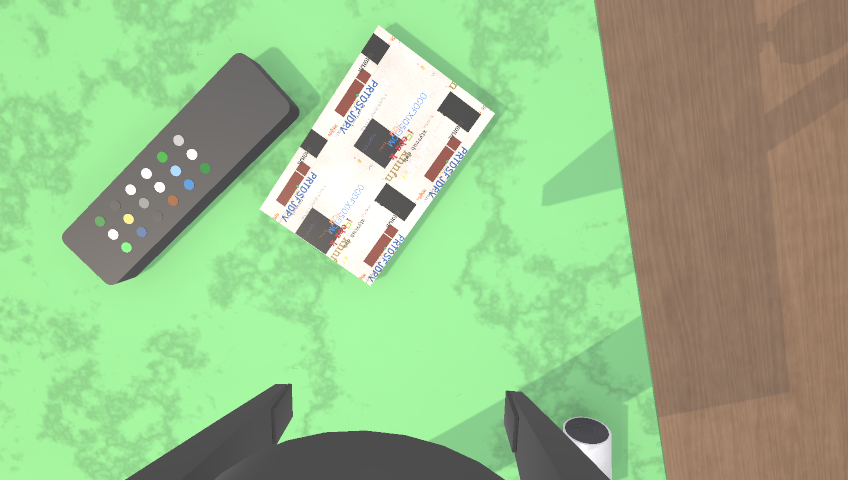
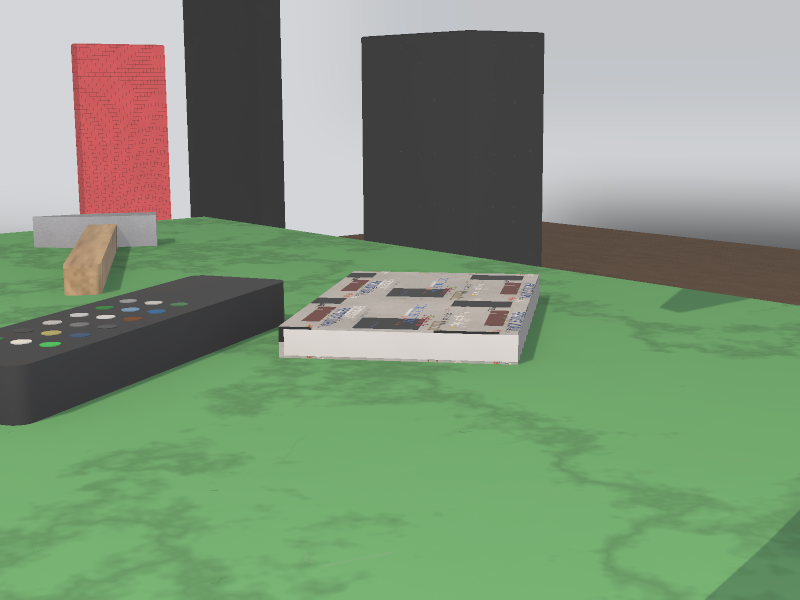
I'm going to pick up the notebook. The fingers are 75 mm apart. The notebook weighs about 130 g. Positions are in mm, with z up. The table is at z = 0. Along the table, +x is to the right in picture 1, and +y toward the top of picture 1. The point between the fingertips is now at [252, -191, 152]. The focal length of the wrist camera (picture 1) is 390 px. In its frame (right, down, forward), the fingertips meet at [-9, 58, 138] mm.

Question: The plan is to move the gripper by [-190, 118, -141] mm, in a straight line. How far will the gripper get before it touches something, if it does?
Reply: About 249 mm
